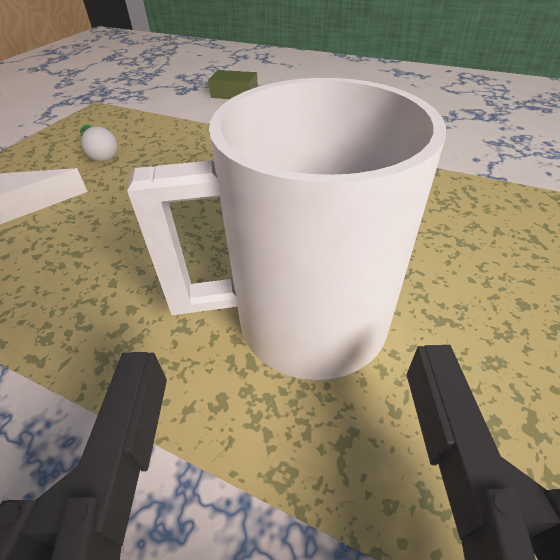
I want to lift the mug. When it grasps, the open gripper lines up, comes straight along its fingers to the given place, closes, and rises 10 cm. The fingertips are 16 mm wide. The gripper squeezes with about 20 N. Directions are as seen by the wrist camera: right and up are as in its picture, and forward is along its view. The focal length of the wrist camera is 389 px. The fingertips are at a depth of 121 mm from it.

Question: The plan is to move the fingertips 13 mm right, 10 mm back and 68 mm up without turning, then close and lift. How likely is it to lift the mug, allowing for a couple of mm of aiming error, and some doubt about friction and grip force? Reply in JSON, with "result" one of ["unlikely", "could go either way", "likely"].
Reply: {"result": "likely"}

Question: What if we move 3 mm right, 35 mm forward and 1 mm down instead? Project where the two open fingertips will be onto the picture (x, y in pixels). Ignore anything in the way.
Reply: [194, 348] and [388, 344]

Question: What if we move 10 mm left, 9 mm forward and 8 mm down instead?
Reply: [139, 385] and [371, 380]

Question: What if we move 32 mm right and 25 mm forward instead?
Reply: [267, 351] and [474, 346]

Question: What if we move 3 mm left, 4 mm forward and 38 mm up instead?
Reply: [154, 244] and [395, 238]
